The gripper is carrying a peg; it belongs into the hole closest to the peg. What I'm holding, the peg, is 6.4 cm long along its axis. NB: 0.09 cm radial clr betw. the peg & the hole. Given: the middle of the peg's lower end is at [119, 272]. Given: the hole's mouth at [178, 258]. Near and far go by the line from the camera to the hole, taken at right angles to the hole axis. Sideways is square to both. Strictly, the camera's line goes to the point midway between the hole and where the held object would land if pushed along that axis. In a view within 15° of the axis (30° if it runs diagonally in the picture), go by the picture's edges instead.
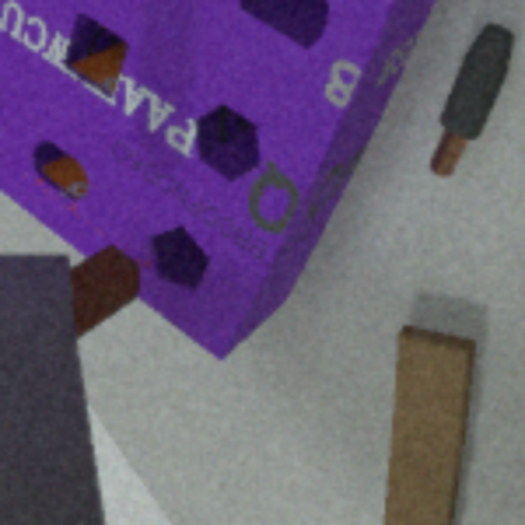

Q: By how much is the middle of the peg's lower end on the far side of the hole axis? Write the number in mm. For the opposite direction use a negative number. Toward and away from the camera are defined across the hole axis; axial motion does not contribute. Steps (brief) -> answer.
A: Tip at [119, 272], hole at [178, 258]
Gap along the axis ≈ 11.9 mm
Pushed straight in, it lands at [152, 249]
Its miss has a component of 15.5 px away from the camera
Scale that way ≈ 3.36 px/mm
Offset = 15.5 / 3.36 = 4.6 mm
So: 4.6

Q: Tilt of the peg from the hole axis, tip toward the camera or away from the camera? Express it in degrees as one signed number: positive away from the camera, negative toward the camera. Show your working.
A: Tip at [119, 272]
10 mm back along its center line: [89, 291]
If it were straight, that would be at [89, 292]
The difference has a component of 1.1 px toward the camera
At about 3.28 px/mm, that's 1.1 / 3.28 = 0.3 mm
Its back end leans asin(0.3 / 10) = 2° that way, so its tip points away from the camera
So: 2

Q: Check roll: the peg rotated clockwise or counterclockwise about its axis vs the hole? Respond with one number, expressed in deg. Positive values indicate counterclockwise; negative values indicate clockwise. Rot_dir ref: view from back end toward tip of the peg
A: 19

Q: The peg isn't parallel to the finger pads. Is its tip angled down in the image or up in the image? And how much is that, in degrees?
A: up, 1°
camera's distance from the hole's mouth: 20.9 cm
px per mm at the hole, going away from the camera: 3.4
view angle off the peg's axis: 45°
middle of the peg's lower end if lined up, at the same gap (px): [145, 282]
